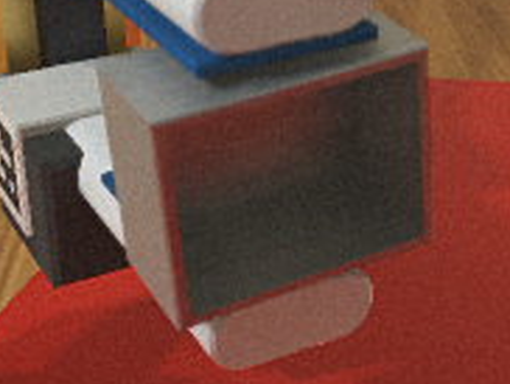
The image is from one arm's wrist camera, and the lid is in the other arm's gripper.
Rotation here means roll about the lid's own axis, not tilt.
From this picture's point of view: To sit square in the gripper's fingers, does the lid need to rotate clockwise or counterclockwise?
clockwise

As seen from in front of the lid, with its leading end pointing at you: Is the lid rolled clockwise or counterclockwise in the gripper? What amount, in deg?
counterclockwise, 4°

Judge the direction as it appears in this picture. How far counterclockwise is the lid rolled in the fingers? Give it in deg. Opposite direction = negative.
4
